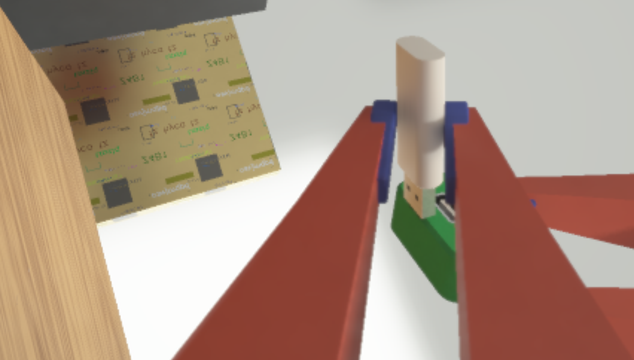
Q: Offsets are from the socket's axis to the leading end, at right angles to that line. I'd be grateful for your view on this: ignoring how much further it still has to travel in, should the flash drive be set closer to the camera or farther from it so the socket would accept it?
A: farther
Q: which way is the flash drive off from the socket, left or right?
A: left
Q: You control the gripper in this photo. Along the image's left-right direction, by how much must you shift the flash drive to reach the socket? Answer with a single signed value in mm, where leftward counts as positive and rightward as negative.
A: -8.5 mm
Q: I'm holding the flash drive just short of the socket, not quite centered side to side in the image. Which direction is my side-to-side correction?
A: Rightward.
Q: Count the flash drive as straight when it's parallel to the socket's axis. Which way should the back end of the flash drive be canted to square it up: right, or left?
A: It should be canted right.
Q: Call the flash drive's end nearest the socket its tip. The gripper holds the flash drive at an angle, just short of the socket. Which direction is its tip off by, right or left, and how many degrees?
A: Right, 8 degrees
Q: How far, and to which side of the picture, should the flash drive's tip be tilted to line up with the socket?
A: 8° to the left
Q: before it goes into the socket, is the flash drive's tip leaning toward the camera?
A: no
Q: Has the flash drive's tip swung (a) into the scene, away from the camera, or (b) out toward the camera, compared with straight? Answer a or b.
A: a
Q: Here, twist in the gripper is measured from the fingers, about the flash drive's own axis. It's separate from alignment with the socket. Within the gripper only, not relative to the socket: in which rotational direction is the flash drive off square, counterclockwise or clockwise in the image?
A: Counterclockwise
